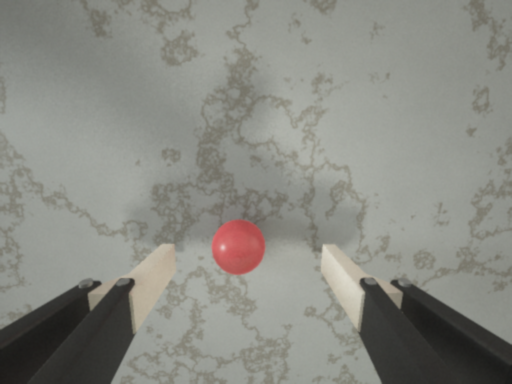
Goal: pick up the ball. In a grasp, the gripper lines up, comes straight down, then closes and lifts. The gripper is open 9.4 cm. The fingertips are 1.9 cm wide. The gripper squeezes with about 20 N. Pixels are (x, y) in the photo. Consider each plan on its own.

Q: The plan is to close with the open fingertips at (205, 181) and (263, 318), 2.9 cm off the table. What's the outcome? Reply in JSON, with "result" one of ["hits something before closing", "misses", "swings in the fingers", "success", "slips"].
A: {"result": "slips"}

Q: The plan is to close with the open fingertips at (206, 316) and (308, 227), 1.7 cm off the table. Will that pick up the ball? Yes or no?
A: No

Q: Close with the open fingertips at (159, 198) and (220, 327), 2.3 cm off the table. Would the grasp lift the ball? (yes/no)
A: no

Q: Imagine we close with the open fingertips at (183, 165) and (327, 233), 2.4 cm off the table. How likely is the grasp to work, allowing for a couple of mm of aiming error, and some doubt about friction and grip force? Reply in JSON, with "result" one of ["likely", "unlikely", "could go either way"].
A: {"result": "unlikely"}

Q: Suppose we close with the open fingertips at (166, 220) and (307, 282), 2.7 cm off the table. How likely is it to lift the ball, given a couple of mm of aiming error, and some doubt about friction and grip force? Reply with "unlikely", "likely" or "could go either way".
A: could go either way
